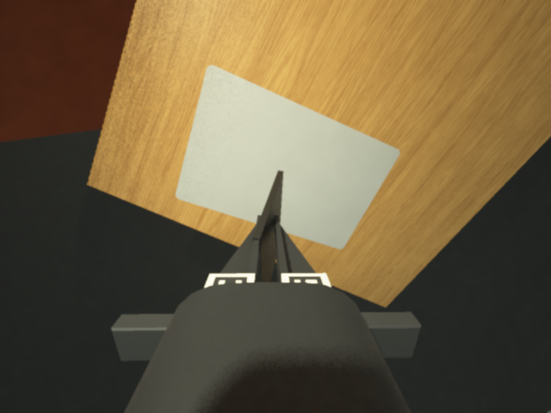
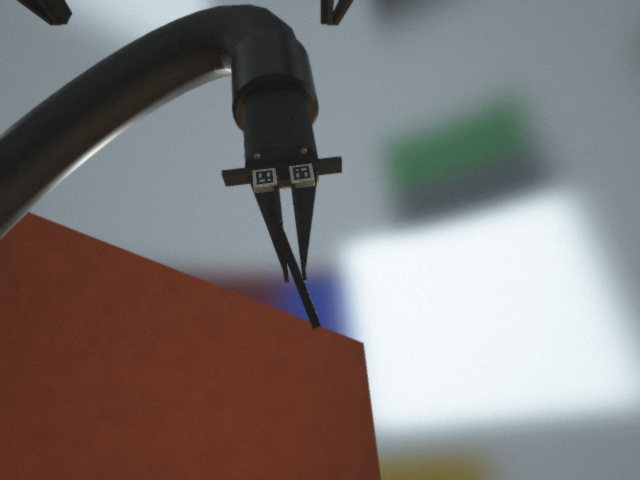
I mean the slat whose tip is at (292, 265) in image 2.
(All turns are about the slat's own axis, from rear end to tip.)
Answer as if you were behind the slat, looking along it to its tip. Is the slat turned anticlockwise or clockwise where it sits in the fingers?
clockwise

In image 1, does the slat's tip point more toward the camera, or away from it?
away
